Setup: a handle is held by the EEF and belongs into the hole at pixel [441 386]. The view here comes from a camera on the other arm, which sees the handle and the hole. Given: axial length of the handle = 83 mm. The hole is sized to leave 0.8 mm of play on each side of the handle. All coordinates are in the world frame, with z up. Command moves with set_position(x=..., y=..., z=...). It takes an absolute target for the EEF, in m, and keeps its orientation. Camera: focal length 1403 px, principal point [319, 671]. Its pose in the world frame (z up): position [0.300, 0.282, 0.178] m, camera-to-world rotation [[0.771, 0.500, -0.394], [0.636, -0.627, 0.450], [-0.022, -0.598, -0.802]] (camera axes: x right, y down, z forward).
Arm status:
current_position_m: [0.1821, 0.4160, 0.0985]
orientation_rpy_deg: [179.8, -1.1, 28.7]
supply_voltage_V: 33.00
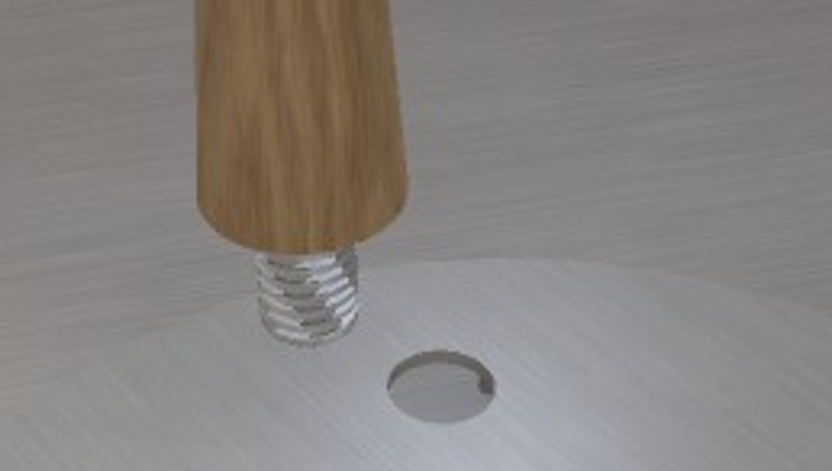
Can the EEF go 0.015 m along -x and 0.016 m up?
set_position(x=0.1671, y=0.4160, z=0.1145)
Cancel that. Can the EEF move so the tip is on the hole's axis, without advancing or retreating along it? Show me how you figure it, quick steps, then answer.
Now at [0.1821, 0.4160, 0.0985]
Move by [0.0190, 0.0101, 0.0000]
x: 0.1821 + 0.0190 = 0.2011
y: 0.4160 + 0.0101 = 0.4261
z: 0.0985 + 0.0000 = 0.0985
Final answer: set_position(x=0.2011, y=0.4261, z=0.0985)
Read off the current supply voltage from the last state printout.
33.00 V
